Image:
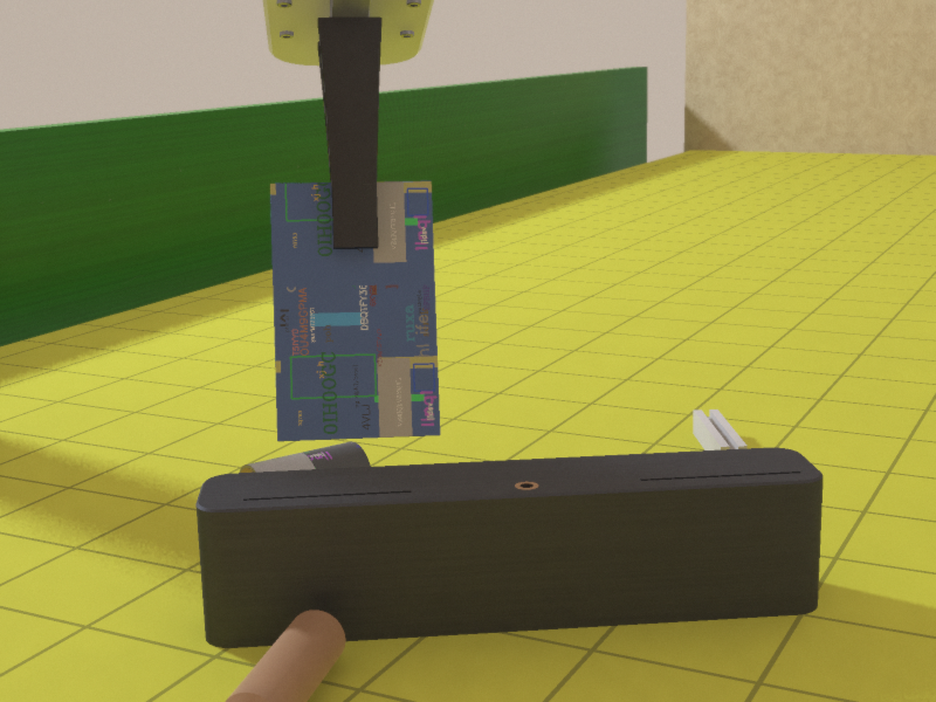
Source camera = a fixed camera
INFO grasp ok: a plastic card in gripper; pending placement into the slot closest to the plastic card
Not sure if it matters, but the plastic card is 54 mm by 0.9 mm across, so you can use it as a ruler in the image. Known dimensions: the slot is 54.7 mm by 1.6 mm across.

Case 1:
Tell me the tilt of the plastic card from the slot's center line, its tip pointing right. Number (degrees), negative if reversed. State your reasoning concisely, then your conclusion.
Tip at (359, 438)
50 mm back along its center line: (354, 288)
If it were straight, that would be at (353, 290)
The difference has a component of 1.9 px right
At about 3.05 px/mm, that's 1.9 / 3.05 = 0.6 mm
Its top leans asin(0.6 / 50) = 1° that way, so its tip points left
Answer: -1
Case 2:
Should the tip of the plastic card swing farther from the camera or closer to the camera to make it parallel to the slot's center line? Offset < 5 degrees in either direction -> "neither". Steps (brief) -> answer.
If it were straight, the plastic card would be seen about 73° from end-on
It's seen about 90° from end-on
Its top leans 90 - 73 = 17° farther from the camera, so its tip points closer to the camera
Answer: farther
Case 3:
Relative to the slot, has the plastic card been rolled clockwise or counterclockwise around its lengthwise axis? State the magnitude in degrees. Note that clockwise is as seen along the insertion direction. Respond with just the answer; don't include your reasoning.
2 degrees counterclockwise
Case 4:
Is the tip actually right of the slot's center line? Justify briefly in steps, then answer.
Tip at (359, 438), slot at (327, 495)
Gap along the axis ≈ 15.9 mm
Pushed straight in, it lands at (361, 483)
Its miss has a component of 34.3 px right
Scale that way ≈ 3.04 px/mm
Offset = 34.3 / 3.04 = 11.3 mm
Answer: yes
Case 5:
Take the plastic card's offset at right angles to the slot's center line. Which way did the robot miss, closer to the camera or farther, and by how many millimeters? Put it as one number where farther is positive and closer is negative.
+9.9 mm
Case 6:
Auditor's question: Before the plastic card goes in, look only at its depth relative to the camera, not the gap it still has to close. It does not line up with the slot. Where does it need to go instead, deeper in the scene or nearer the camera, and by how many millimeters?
Nearer the camera, 9.9 mm
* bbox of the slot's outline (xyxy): [245, 490, 409, 500]
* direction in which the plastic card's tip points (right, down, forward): [0.04, 1.00, -0.06]
